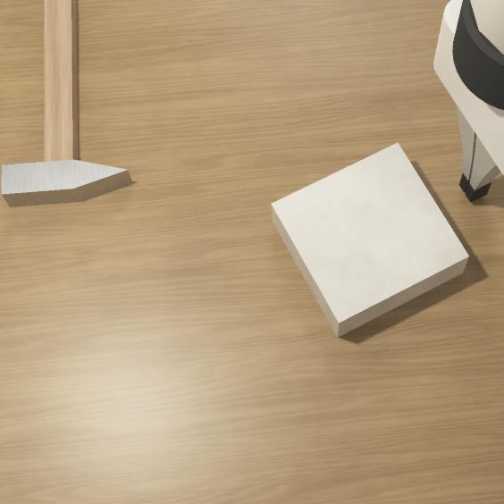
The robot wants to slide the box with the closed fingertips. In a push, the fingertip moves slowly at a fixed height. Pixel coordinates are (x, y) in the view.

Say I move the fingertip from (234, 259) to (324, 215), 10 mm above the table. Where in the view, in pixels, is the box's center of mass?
(368, 238)

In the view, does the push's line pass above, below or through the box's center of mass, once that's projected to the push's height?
Above it

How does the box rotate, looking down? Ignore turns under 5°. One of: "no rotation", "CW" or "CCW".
CW
